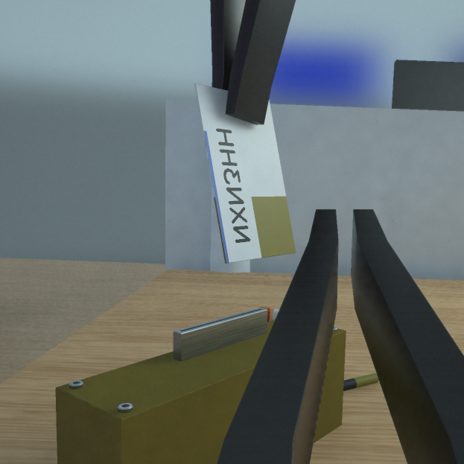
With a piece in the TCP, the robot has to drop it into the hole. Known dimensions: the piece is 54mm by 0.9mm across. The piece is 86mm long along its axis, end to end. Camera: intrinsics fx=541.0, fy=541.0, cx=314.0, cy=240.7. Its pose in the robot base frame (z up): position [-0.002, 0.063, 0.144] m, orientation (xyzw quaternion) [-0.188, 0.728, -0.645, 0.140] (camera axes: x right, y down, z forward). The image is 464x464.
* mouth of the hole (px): (224, 319)
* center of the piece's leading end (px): (263, 257)
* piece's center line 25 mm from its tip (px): (254, 209)
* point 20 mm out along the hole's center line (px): (224, 279)
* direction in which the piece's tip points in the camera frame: [0.17, 0.98, -0.03]
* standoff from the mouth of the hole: 29.9 mm
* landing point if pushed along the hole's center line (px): (261, 315)
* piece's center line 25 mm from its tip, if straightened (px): (264, 208)
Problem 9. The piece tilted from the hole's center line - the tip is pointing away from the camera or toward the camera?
toward
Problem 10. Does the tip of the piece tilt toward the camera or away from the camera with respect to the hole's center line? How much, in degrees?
10.8° toward
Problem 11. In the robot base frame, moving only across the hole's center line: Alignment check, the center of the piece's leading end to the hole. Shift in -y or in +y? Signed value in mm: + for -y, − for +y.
-17.1
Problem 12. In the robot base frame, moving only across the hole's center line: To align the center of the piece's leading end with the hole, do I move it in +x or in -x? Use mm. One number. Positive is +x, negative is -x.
11.1
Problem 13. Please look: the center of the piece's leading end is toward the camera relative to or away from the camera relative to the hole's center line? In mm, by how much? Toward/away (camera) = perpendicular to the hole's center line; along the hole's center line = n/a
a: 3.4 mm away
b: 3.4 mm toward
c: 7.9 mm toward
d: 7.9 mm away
d
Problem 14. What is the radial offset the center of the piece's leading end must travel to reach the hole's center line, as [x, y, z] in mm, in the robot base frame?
[11.1, 17.1, 0.0]
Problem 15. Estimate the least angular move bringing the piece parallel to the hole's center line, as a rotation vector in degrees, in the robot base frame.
[-3, -15, 0]
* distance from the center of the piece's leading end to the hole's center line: 20.4 mm
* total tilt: 15.3°
